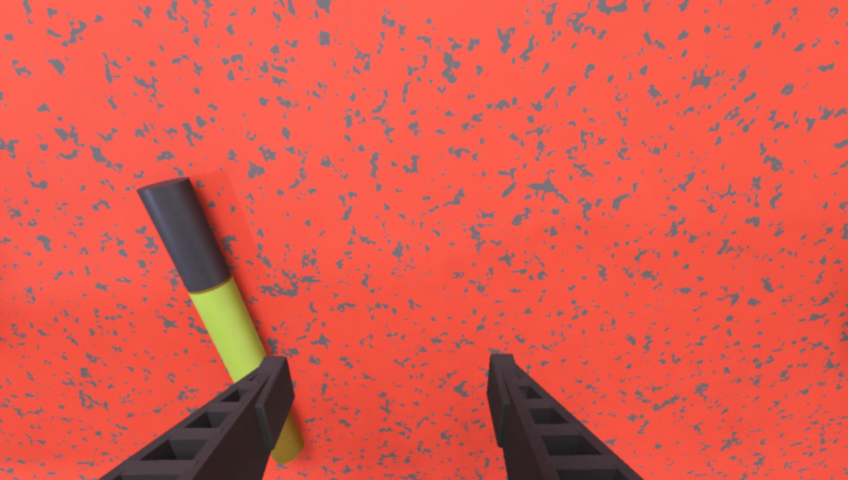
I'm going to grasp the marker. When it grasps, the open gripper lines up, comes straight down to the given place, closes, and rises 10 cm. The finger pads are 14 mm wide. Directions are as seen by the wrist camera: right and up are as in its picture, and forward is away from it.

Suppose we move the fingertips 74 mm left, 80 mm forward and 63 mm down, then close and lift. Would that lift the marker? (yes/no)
yes
